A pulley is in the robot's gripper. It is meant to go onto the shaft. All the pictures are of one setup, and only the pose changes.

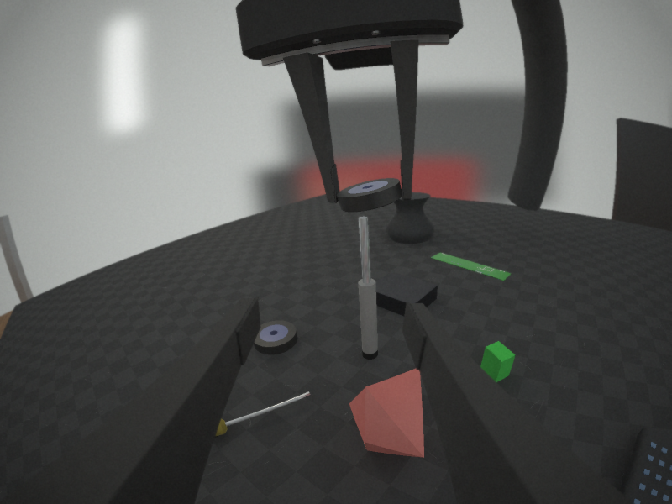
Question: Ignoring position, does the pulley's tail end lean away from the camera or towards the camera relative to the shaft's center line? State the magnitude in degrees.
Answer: towards, 4°

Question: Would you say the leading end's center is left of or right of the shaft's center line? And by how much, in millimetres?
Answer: right, 6.9 mm
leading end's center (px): (371, 201)

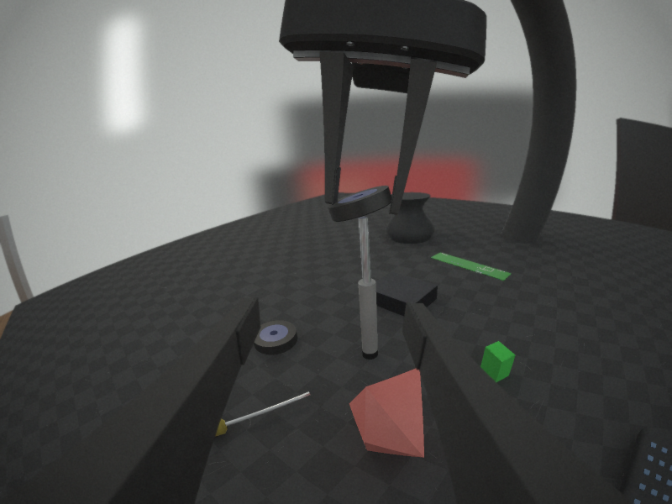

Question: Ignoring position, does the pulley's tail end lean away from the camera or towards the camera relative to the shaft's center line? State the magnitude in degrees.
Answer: away, 2°

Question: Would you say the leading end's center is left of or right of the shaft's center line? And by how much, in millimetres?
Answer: right, 0.1 mm
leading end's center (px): (362, 209)

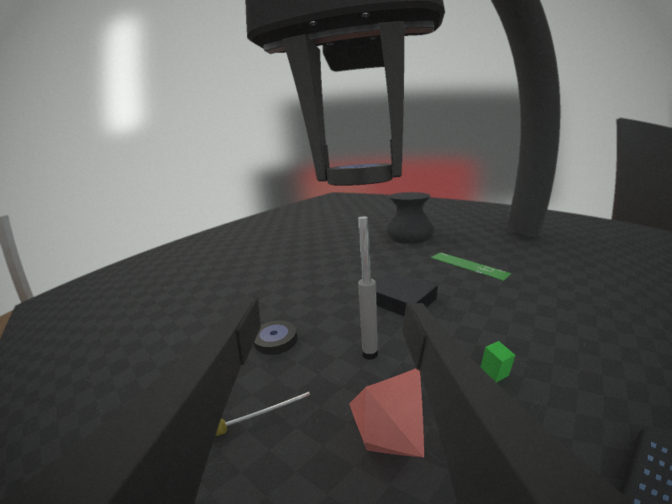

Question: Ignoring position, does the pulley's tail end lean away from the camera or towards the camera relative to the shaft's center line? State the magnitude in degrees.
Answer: 0°

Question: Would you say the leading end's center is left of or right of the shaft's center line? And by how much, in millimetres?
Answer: 0.0 mm
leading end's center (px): (360, 181)

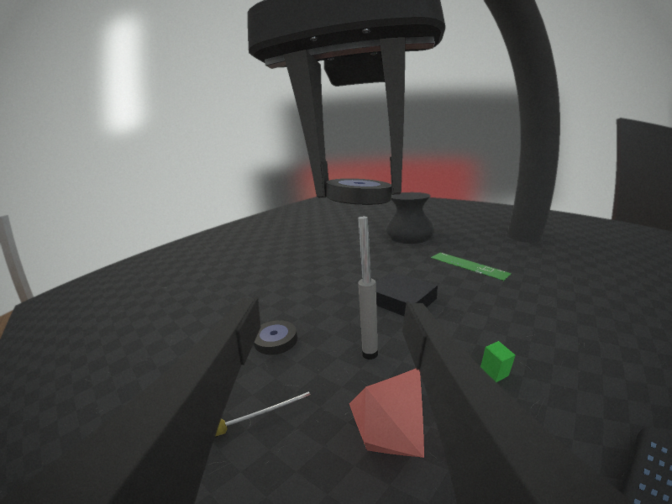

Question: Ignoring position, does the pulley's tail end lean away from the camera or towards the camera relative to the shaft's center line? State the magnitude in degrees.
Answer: towards, 2°

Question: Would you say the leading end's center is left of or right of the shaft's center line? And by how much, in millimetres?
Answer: left, 2.0 mm
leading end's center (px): (358, 197)

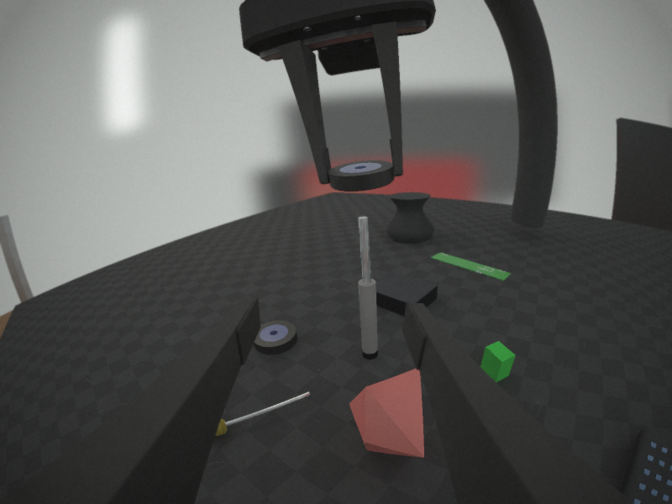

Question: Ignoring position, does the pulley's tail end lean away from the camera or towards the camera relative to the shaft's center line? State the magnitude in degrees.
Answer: towards, 9°

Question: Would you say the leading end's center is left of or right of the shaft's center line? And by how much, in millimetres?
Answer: right, 1.4 mm
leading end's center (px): (362, 181)

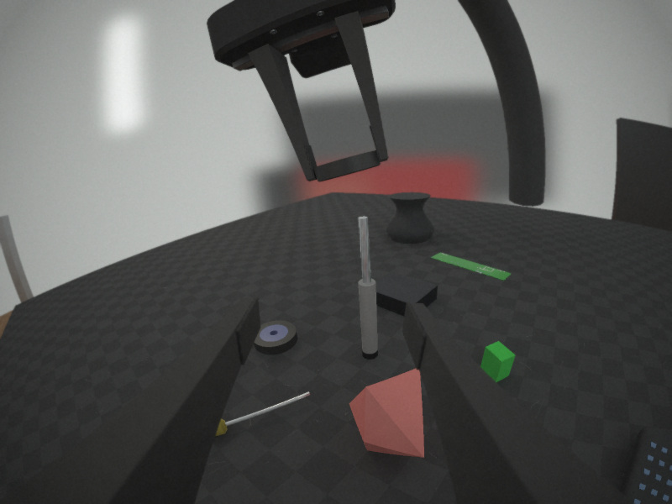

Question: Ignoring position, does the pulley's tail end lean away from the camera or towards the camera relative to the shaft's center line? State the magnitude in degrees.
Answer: away, 3°

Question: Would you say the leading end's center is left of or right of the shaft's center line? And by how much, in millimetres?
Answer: left, 7.3 mm
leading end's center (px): (349, 173)

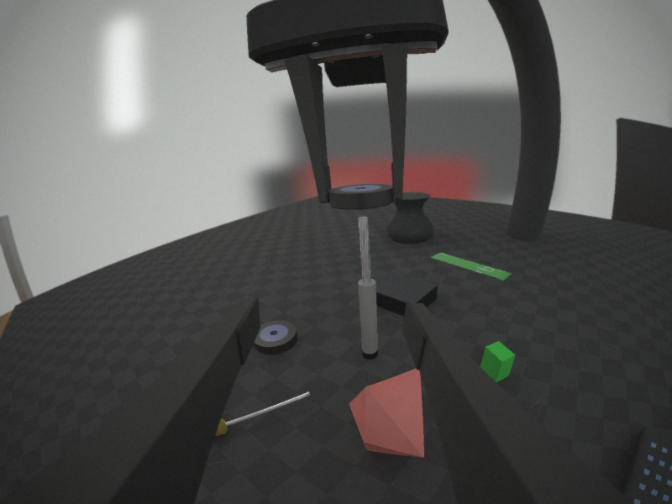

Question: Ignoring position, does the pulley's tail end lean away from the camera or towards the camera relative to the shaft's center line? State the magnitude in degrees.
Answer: 0°

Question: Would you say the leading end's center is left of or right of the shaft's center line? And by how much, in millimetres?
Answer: left, 0.2 mm
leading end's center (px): (361, 202)
